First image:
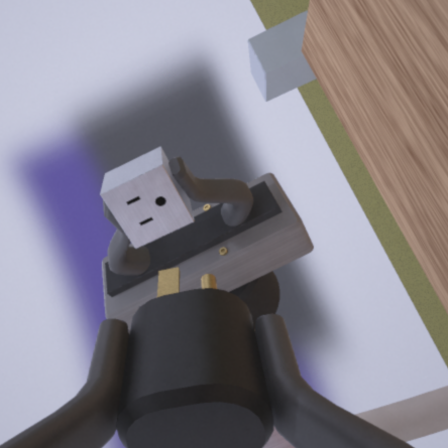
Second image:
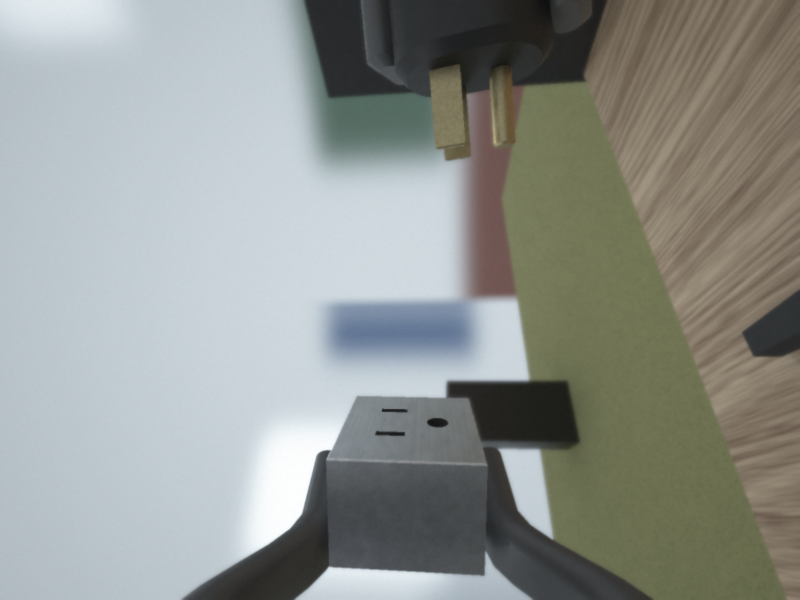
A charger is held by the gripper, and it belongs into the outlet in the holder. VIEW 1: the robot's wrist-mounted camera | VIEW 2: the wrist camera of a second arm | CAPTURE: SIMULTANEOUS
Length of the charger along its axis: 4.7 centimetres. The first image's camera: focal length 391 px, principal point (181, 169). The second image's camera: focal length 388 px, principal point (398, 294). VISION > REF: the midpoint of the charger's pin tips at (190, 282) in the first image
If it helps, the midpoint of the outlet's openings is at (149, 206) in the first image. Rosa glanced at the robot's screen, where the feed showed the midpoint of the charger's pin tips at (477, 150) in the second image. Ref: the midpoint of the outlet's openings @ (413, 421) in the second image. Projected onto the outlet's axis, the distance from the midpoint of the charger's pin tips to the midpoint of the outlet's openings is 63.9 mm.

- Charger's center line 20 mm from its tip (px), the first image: (192, 333)
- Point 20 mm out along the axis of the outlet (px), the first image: (149, 229)
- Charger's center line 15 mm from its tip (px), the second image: (472, 79)
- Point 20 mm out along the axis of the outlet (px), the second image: (413, 342)
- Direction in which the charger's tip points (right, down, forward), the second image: [0.10, 0.99, 0.12]
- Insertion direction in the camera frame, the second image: [0.01, 0.99, 0.12]
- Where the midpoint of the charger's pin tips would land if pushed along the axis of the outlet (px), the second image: (472, 422)
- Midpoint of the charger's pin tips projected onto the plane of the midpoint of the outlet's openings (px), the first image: (176, 192)
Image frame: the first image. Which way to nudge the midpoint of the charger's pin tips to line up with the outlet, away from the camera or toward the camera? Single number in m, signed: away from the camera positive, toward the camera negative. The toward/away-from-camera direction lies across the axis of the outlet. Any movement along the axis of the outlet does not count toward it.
0.006
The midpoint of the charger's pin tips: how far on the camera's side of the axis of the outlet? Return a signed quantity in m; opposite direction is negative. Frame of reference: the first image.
0.006
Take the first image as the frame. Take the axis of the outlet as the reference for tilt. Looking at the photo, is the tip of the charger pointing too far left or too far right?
It's pointing too far right.
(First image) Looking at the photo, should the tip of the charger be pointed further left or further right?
It should be pointed further left.
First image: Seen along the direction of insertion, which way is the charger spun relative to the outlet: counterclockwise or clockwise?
It's spun clockwise.
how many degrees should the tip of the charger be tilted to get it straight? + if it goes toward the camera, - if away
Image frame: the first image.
-2°
